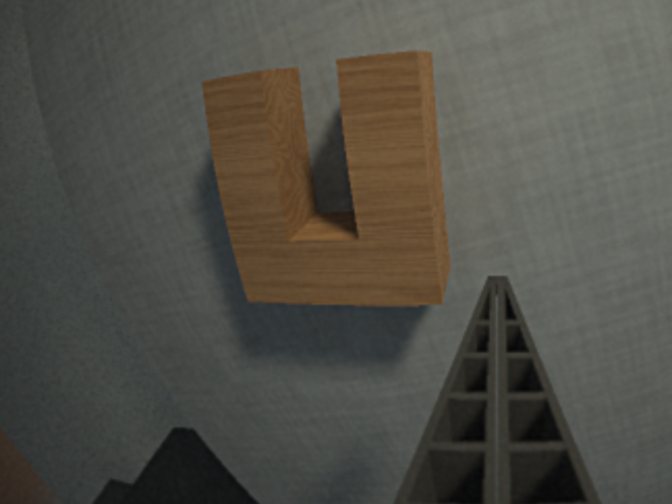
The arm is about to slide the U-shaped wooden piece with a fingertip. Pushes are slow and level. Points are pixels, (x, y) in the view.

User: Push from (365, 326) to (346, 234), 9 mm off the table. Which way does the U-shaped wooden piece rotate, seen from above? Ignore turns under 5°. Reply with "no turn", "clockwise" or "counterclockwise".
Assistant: no turn
